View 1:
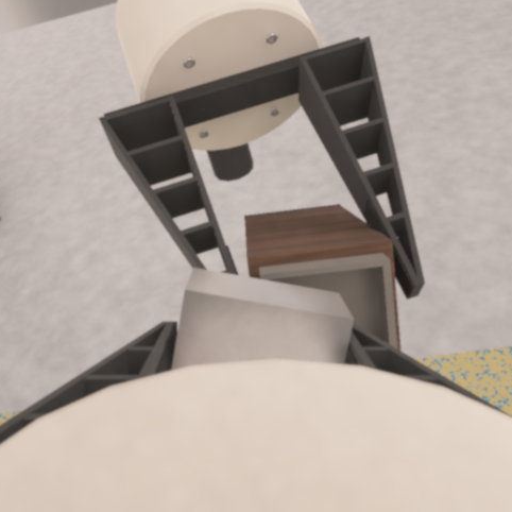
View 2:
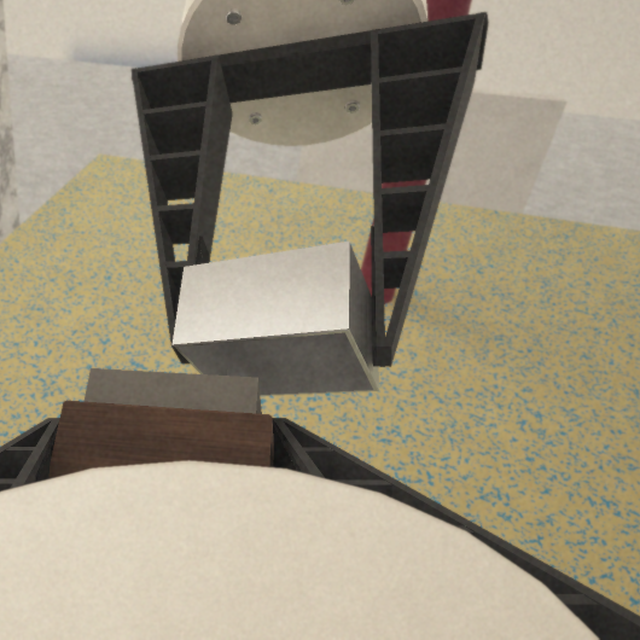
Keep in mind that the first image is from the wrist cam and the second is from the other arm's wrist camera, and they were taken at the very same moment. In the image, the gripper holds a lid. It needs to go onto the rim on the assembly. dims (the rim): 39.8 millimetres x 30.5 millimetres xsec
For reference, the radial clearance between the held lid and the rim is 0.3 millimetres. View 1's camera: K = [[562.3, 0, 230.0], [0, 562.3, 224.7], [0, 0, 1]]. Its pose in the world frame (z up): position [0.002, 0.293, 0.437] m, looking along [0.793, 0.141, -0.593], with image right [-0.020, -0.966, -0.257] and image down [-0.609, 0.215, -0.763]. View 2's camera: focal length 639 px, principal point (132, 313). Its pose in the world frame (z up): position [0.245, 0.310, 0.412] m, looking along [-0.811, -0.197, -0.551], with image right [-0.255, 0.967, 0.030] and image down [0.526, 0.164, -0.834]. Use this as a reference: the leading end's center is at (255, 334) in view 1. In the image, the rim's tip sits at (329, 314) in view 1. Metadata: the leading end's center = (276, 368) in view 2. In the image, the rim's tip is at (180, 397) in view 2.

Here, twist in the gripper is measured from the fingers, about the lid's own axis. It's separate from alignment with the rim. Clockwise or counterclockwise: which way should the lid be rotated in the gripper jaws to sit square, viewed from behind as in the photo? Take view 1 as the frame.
Counterclockwise

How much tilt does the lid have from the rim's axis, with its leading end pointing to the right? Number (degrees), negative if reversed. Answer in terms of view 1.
1

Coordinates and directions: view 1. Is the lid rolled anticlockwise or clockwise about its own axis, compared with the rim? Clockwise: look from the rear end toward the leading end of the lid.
Clockwise

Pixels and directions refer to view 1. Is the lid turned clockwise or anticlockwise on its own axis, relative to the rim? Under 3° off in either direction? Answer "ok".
Clockwise
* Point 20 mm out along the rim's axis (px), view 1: (341, 337)
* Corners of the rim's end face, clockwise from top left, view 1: (260, 274), (390, 259), (398, 354), (271, 368)
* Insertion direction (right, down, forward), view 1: [0.02, -0.15, 0.99]
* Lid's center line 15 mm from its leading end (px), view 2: (280, 316)
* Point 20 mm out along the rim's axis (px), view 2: (189, 327)
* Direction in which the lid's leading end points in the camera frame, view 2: [-0.16, 0.87, -0.47]
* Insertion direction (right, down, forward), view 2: [-0.15, 0.87, -0.47]
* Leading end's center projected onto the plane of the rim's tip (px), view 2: (274, 403)
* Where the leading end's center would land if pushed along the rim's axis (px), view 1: (255, 323)
